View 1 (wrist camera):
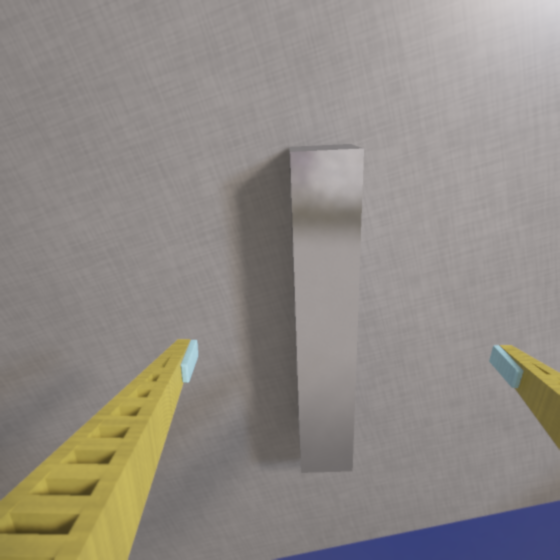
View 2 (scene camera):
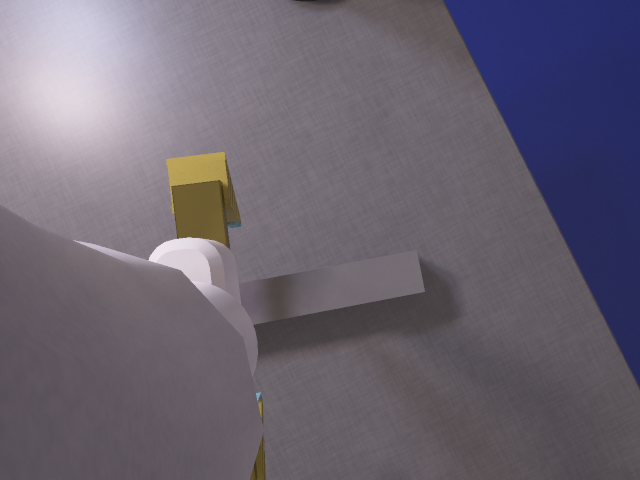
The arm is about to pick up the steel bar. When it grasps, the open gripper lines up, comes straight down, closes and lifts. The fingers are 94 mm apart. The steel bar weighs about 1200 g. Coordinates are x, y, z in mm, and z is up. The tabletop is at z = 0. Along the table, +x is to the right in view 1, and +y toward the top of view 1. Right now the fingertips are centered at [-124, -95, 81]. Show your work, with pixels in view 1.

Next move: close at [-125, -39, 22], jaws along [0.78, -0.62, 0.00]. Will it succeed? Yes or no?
Open fingertips: [235, 73] and [409, 224]
Their height above the table: 22 mm
Way in: clear.
The fingers overlap it by 9 mm from their tips.
They meet a corner or a slope.
That's too steep for friction to hold.
Answer: No
